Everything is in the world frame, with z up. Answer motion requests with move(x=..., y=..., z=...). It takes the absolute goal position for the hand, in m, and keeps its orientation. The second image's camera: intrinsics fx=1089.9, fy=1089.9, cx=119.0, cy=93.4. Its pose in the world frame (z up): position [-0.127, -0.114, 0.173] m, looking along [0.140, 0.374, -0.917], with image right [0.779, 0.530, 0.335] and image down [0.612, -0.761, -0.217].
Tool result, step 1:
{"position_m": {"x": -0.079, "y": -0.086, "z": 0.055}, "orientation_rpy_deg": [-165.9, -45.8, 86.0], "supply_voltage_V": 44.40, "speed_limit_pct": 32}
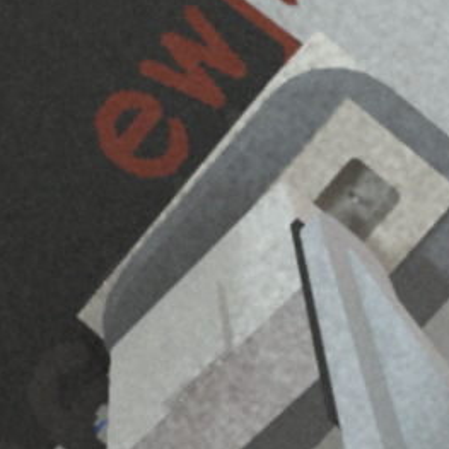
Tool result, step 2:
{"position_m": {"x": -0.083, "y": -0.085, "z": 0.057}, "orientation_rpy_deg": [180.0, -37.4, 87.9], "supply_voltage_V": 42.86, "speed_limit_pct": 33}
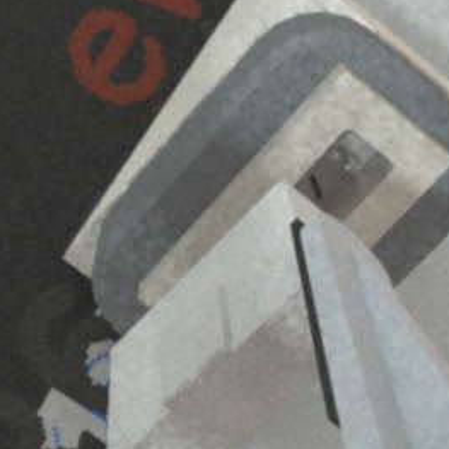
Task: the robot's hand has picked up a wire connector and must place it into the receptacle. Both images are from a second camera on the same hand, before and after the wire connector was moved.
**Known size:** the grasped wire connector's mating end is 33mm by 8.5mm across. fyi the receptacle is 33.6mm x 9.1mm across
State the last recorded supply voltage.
42.86 V
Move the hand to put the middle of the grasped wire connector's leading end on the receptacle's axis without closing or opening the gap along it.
move(x=-0.074, y=-0.079, z=0.061)
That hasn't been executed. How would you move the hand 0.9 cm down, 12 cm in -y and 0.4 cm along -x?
move(x=-0.087, y=-0.205, z=0.048)
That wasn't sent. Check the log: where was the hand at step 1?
{"x": -0.079, "y": -0.086, "z": 0.055}
